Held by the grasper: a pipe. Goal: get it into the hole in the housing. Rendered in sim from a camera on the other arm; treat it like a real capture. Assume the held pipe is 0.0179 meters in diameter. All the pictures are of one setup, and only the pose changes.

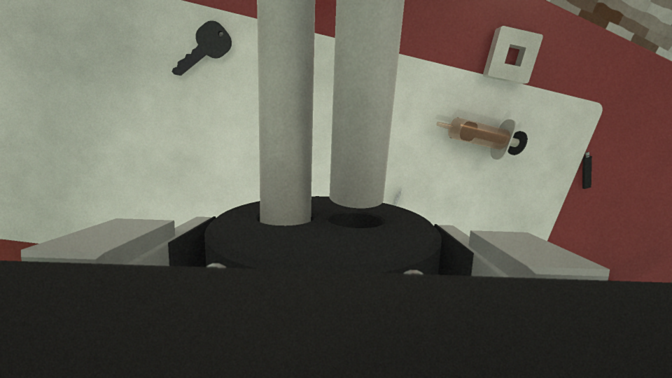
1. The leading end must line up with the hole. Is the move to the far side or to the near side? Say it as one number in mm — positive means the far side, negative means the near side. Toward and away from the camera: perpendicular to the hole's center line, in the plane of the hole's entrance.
6
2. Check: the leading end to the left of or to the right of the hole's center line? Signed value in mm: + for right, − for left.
0
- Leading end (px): (356, 197)
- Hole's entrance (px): (355, 218)

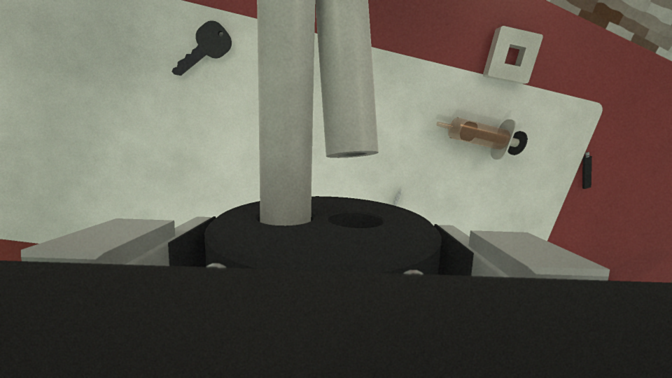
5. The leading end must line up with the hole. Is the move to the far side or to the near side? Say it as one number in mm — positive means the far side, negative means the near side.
1
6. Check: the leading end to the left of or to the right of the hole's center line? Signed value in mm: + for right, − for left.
-2
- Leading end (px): (352, 154)
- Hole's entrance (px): (355, 218)

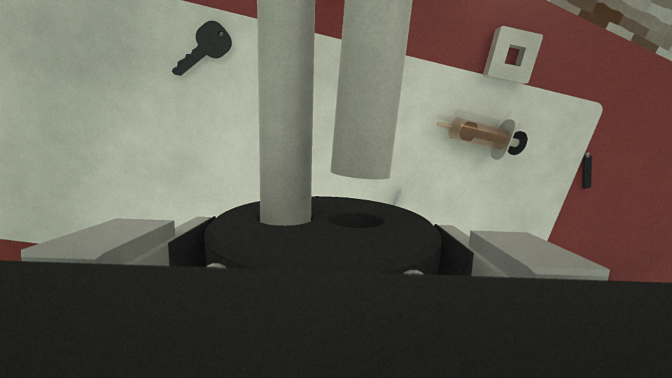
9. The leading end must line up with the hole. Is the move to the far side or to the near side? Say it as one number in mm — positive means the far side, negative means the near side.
13
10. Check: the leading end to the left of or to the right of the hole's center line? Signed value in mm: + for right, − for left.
1
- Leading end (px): (359, 174)
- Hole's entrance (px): (355, 218)

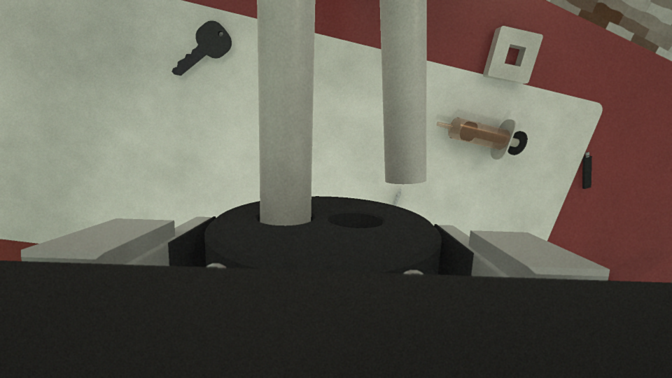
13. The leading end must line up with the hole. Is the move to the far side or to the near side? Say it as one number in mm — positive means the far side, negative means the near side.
-30
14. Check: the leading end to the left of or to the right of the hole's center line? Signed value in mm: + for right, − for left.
18
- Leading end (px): (405, 180)
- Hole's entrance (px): (355, 218)

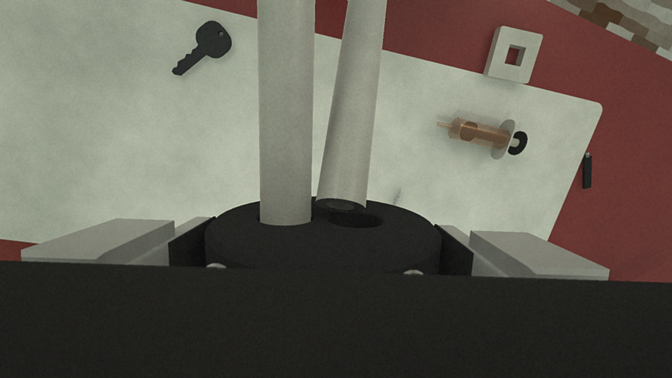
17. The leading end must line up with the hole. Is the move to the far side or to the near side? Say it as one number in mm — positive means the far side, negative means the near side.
0
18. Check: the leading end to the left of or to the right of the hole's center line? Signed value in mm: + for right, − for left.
-6
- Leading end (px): (340, 205)
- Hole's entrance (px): (355, 218)

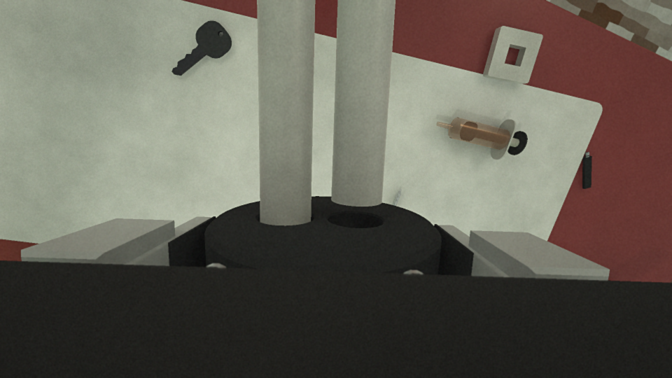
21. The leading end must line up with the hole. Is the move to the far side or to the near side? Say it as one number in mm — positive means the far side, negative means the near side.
0
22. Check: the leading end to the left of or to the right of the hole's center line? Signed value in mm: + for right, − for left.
0
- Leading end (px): (356, 200)
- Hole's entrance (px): (355, 218)

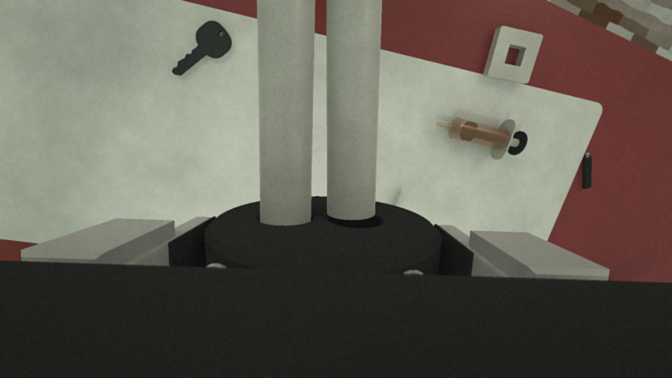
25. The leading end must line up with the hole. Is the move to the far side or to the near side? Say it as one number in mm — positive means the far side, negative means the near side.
-4
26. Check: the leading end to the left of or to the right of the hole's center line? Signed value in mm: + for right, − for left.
-2
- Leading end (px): (350, 212)
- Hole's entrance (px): (355, 218)

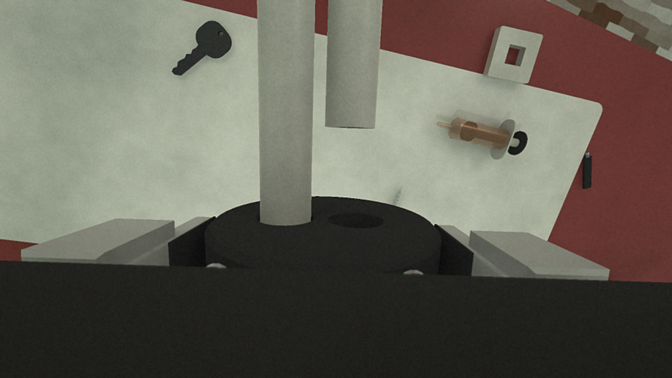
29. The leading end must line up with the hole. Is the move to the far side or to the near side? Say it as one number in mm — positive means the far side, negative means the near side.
-5
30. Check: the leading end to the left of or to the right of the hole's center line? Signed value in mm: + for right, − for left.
-4
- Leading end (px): (349, 127)
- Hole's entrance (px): (355, 218)
